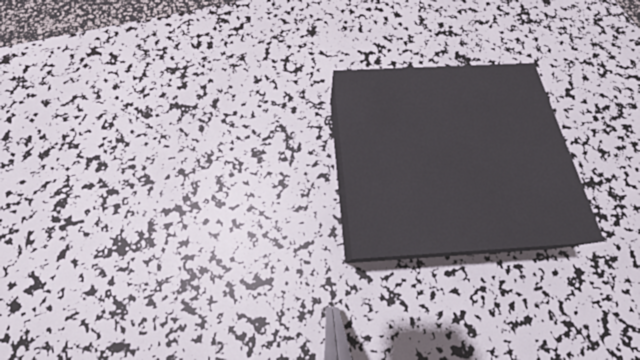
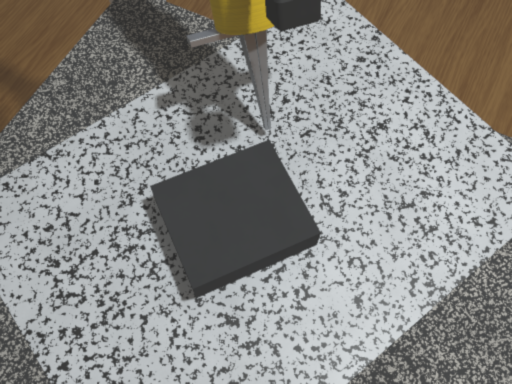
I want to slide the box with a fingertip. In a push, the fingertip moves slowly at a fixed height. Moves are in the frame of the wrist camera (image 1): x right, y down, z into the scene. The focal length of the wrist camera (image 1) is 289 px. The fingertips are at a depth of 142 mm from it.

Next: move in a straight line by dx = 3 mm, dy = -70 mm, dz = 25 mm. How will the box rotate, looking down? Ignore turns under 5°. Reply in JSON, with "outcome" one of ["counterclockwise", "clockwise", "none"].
{"outcome": "none"}

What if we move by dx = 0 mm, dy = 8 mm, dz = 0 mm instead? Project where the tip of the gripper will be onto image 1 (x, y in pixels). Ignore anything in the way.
[332, 326]
